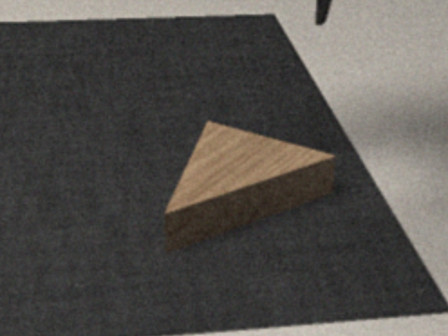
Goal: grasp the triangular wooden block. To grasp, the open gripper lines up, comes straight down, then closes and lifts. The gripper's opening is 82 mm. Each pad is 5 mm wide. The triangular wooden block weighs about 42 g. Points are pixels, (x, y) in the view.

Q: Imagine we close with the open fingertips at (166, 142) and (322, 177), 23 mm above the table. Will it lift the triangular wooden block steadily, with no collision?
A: No.
